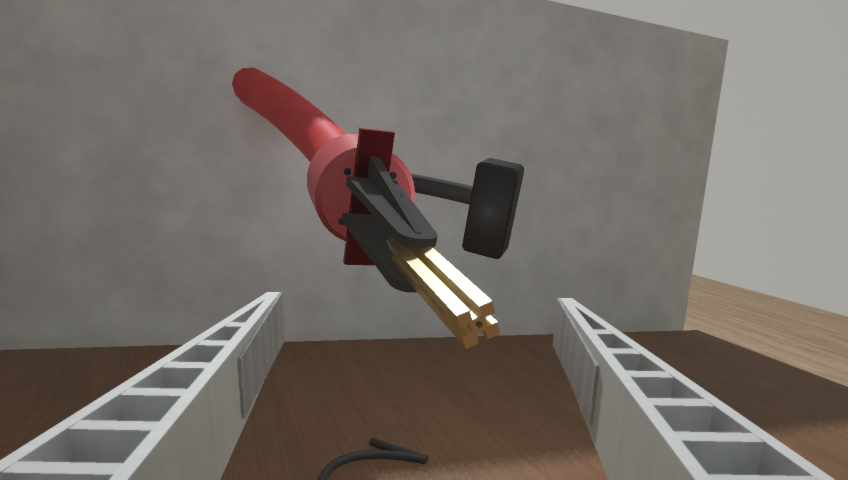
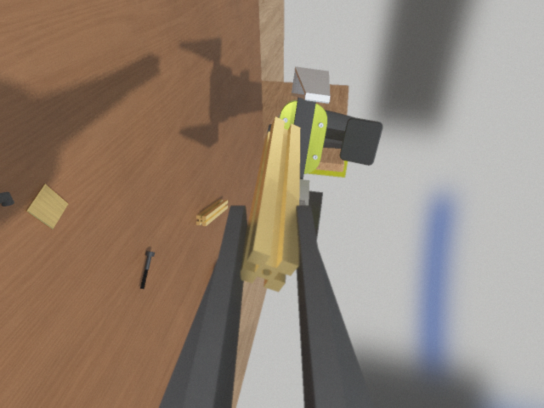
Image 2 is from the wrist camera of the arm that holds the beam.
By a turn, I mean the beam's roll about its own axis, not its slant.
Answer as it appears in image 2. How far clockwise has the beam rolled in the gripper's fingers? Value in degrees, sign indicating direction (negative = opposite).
23.8
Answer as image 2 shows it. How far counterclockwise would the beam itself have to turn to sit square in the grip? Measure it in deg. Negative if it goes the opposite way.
23.8
